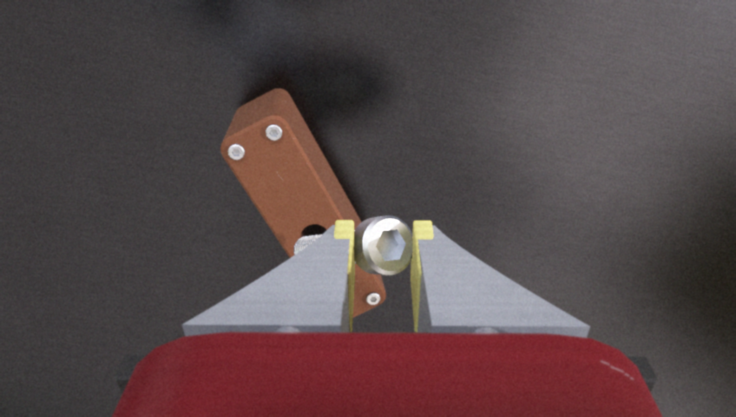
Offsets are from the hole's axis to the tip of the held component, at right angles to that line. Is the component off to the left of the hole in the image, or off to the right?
It's off to the left.

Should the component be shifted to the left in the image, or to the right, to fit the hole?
It should be shifted to the right.

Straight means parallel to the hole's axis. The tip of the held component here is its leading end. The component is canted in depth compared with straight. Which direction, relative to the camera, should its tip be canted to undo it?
Toward the camera

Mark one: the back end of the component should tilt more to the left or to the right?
left

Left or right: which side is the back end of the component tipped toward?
Right

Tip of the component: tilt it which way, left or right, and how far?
21° to the right
